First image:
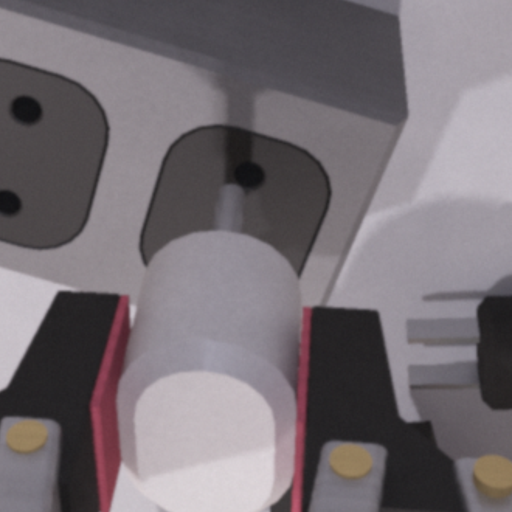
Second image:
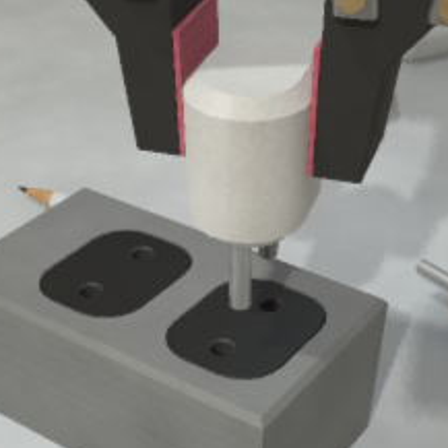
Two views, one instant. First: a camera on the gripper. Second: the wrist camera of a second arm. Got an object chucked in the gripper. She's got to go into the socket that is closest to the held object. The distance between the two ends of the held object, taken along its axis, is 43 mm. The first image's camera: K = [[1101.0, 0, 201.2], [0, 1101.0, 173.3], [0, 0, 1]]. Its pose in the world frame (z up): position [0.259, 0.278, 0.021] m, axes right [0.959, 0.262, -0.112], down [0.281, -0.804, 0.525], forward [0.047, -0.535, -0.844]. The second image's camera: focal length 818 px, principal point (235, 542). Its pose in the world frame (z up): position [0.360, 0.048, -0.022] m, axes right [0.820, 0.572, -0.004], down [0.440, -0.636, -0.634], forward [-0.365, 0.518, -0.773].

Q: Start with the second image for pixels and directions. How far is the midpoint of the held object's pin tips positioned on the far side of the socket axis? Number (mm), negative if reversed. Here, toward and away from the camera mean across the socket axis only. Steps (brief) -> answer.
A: The second image: tip at (254, 279), socket at (247, 325)
The first image: tip at (231, 243), socket at (232, 221)
Let g be the gap along the axis, d the offset away from the second image's camera, and s the offset to the right in the second image
s ≈ 1.5 mm
In the second image it looks 9.4 mm out along the axis: 0.81 g + 0.58 d = 9.4
In the first image it looks 3.5 mm out along the axis: 0.57 g - 0.75 d - 0.35 s = 3.5
Solving: g = 10.0 mm, d = 2.2 mm
Final answer: 2.2
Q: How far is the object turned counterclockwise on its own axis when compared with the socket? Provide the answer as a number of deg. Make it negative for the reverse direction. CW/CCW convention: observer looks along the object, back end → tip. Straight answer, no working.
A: 16
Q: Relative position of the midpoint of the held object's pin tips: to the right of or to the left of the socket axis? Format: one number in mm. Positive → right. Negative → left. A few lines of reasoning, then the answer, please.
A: Tip at (254, 279), socket at (247, 325)
Gap along the axis ≈ 10.0 mm
Pushed straight in, it lands at (253, 319)
Its miss has a component of 6.7 px right
Scale that way ≈ 4.5 px/mm
Offset = 6.7 / 4.5 = 1.5 mm
Final answer: 1.5
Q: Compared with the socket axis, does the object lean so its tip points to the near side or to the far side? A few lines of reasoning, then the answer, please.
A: Tip at (254, 279)
30 mm back along its center line: (257, 139)
If it were straight, that would be at (256, 136)
The difference has a component of 2.3 px to the near side
At about 2.48 px/mm, that's 2.3 / 2.48 = 0.9 mm
Its back end leans asin(0.9 / 30) = 2° that way, so its tip points to the far side
Final answer: Far side
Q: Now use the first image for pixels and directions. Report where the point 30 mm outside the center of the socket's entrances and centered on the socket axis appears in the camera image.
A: (214, 337)
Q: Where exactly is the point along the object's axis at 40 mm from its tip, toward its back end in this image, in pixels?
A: (207, 430)
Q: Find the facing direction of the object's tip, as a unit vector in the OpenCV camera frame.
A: [0.10, -0.55, 0.83]
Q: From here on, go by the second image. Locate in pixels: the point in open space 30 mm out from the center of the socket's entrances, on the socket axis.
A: (248, 194)
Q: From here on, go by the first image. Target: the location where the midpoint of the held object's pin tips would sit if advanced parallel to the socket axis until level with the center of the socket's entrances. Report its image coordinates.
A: (237, 208)
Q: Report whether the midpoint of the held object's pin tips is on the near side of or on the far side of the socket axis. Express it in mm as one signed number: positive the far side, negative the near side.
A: -2.7
